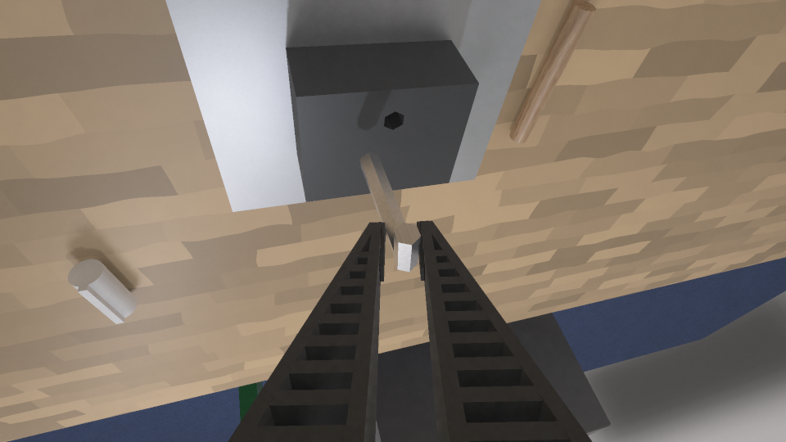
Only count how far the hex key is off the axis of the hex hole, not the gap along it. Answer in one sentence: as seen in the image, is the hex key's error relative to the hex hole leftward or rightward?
Its error is leftward.
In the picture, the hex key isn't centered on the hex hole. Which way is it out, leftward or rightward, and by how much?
Leftward, 13.4 mm
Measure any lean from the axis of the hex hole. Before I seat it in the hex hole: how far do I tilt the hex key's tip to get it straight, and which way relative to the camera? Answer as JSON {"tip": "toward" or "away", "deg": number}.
{"tip": "away", "deg": 6}
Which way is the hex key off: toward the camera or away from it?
Away from the camera, 2.9 mm.
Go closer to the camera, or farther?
Closer.
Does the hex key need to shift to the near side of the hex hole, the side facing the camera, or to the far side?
near
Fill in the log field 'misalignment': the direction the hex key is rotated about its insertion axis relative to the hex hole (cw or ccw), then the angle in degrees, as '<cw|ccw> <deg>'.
ccw 8
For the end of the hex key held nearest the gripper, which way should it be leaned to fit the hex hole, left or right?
left
